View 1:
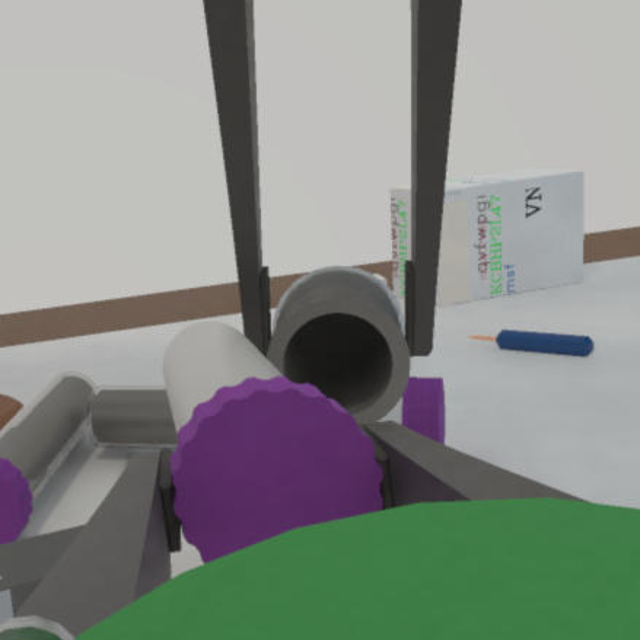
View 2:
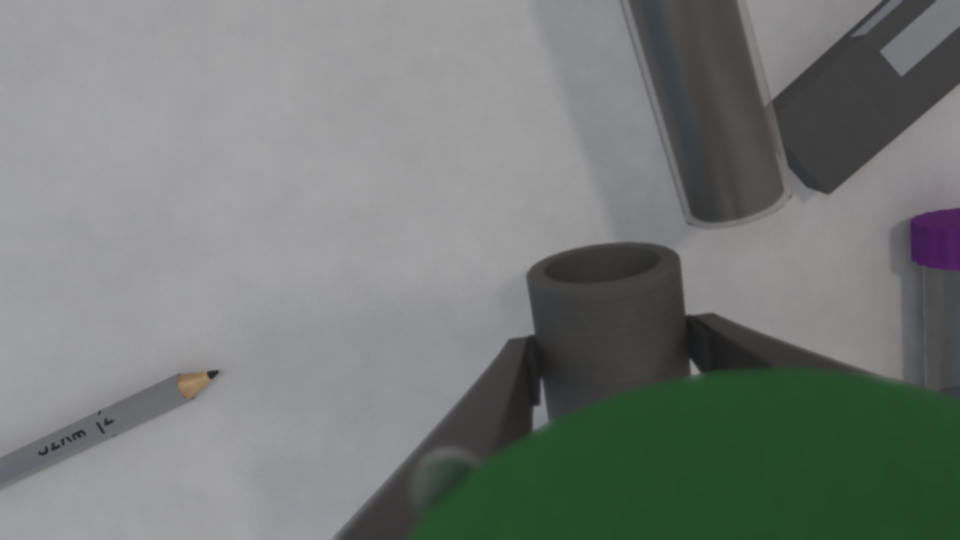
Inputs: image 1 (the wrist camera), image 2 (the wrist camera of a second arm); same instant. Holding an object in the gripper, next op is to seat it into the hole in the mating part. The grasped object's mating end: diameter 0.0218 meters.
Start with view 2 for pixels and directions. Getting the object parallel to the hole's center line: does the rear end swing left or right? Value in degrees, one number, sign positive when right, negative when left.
10

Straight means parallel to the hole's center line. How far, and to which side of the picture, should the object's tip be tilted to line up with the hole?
10° to the left

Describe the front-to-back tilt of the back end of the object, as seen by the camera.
Leaning toward the camera

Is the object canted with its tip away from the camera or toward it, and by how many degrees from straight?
Tip away from the camera, 4°

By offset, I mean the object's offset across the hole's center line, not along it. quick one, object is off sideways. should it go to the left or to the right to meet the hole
to the left
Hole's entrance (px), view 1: (337, 365)
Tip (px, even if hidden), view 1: (209, 367)
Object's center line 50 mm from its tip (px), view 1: (230, 405)
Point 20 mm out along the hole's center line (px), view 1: (337, 382)
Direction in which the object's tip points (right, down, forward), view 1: [0.06, -0.14, 0.99]
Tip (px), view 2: (738, 209)
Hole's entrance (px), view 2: (601, 263)
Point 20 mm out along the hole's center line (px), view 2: (589, 171)
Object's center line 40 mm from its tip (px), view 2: (685, 15)
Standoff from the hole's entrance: 8 mm
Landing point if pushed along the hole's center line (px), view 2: (741, 246)
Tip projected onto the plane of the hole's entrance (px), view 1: (213, 360)

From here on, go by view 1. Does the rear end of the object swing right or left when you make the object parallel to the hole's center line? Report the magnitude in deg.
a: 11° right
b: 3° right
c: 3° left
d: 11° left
d
